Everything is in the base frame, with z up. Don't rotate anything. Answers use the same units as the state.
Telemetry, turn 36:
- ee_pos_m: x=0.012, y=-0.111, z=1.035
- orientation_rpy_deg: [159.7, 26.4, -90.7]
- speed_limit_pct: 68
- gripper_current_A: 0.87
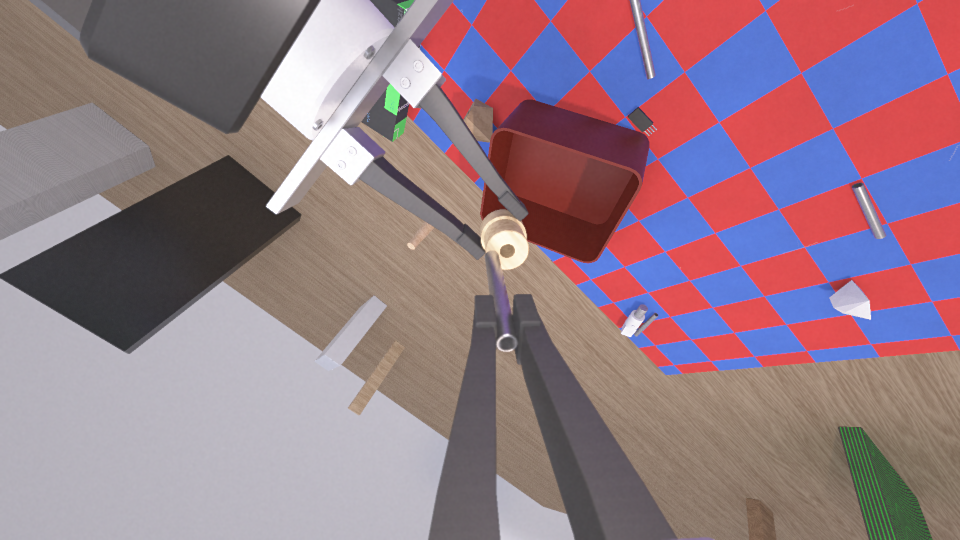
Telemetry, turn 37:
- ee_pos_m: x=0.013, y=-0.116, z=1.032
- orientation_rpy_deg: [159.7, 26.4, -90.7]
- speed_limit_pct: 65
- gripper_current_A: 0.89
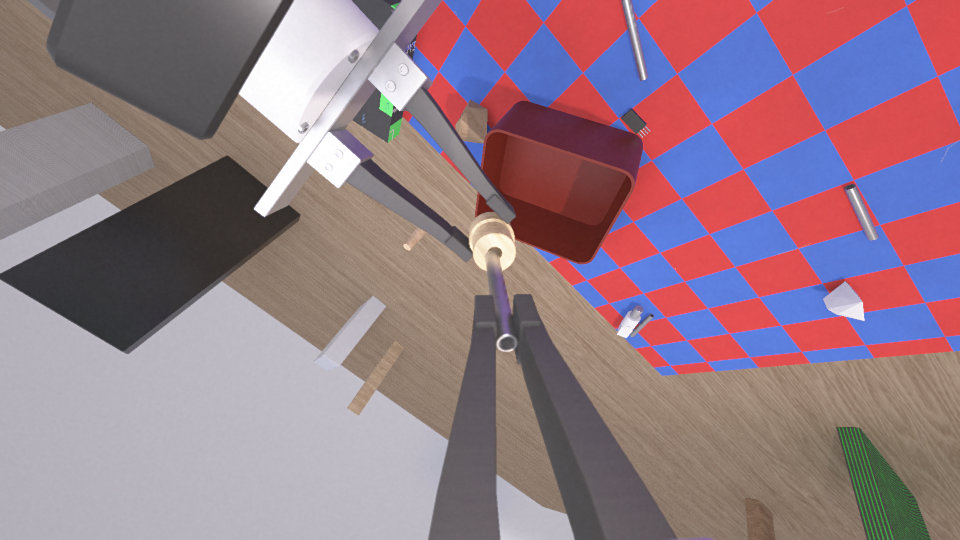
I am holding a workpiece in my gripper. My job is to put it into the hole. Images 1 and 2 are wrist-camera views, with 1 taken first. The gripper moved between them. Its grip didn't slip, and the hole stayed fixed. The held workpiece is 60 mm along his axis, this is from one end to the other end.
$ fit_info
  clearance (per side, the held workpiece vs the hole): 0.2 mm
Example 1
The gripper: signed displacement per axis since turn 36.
x=0.001, y=-0.005, z=-0.003

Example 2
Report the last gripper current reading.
0.89 A
